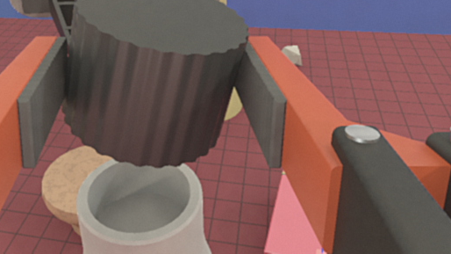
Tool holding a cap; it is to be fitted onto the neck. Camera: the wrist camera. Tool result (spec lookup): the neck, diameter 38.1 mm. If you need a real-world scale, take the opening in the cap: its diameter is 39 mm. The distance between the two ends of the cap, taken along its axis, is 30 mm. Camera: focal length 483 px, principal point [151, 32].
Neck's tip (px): [138, 191]
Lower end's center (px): [142, 113]
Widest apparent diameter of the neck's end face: 121 px
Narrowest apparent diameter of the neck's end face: 87 px
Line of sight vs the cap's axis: 55.7°
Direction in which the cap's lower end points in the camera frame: [-0.18, 0.89, 0.42]
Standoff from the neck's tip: 30 mm
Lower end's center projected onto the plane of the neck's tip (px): [149, 197]
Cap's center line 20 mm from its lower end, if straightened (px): [135, 46]
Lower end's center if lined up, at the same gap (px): [130, 108]

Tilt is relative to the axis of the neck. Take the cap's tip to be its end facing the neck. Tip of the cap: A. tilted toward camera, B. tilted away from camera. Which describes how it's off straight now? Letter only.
B

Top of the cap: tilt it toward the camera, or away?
Away

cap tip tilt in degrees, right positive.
-14.0

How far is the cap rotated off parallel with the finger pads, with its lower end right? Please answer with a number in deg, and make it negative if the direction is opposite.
-10.2
